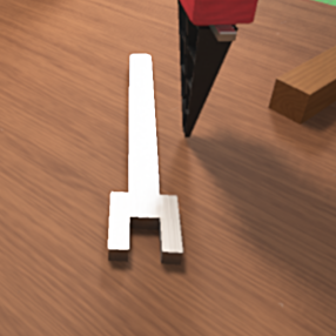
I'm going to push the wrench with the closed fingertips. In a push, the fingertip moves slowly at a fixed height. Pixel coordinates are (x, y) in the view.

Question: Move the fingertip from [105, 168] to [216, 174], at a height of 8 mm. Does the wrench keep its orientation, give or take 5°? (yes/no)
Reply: no

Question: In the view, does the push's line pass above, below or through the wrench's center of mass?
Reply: Below it

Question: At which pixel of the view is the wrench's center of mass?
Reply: [142, 141]
